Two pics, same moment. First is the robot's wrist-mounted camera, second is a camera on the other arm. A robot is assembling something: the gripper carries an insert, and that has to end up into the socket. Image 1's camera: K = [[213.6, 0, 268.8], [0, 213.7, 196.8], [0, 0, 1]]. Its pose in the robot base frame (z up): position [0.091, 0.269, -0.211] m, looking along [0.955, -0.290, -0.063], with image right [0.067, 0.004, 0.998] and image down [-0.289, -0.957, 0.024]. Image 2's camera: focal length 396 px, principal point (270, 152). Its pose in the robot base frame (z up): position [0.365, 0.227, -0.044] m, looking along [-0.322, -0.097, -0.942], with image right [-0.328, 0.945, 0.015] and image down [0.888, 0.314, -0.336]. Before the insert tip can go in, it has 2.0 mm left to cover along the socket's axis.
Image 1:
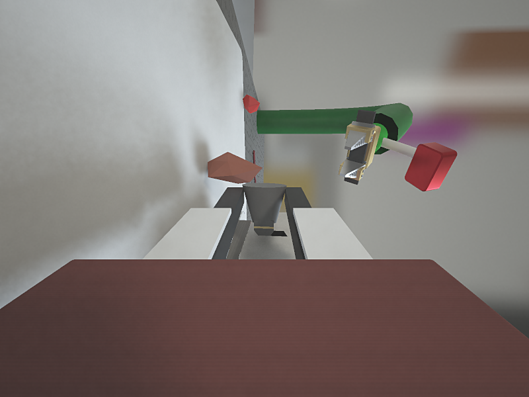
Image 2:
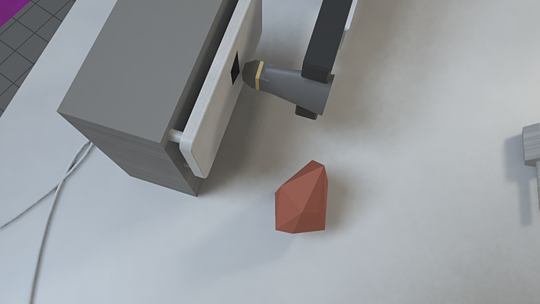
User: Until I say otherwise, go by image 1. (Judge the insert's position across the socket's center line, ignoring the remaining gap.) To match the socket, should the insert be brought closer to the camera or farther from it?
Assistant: Farther
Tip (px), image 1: (264, 234)
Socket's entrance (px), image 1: (276, 233)
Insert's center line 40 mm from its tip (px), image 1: (264, 191)
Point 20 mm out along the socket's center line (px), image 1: (277, 213)
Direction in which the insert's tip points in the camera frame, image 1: [-0.01, 0.95, 0.32]
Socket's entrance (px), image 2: (235, 70)
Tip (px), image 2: (243, 72)
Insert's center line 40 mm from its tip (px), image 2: (317, 93)
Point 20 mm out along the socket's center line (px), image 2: (273, 81)
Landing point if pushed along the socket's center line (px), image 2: (240, 71)
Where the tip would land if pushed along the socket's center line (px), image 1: (264, 236)
